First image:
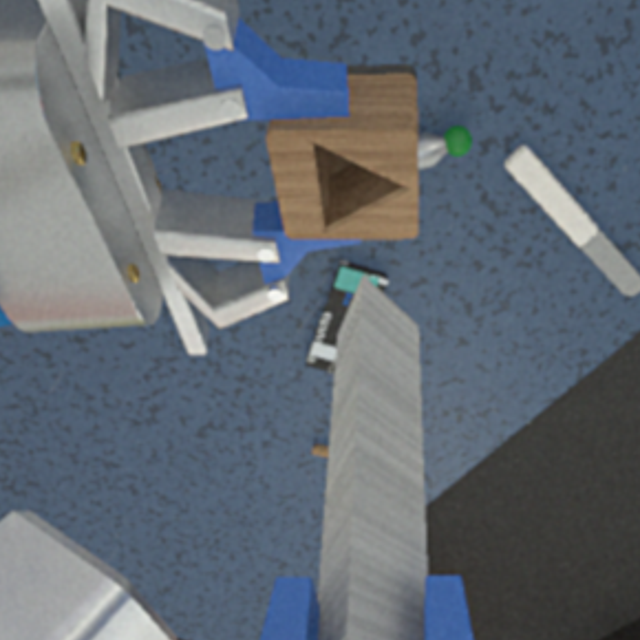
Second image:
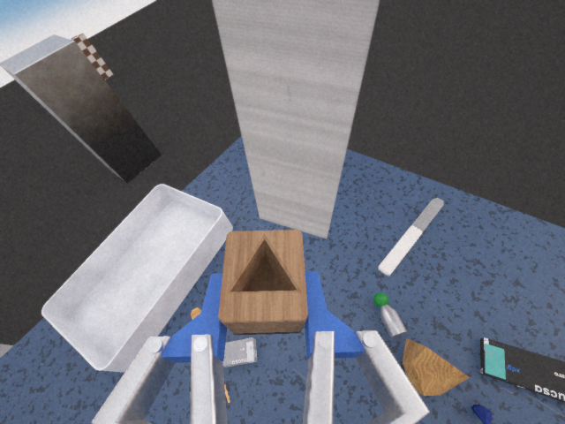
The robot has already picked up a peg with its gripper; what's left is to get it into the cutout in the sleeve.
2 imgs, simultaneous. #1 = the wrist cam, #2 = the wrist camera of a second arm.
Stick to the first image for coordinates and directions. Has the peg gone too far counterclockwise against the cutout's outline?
No
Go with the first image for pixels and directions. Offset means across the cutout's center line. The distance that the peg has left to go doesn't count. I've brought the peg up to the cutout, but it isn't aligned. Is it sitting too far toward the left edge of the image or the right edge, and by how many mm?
The right edge, 8 mm
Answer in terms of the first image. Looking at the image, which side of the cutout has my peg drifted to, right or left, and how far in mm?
Right, 8 mm
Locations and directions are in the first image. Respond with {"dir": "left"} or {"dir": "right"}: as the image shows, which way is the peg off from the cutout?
{"dir": "right"}
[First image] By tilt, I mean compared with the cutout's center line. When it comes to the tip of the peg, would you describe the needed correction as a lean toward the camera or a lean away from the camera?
Toward
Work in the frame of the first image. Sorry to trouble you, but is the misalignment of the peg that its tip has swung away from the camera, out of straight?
Yes
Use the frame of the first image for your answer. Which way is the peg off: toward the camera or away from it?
Away from the camera, 11 mm.
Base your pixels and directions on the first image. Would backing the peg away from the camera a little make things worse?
Yes
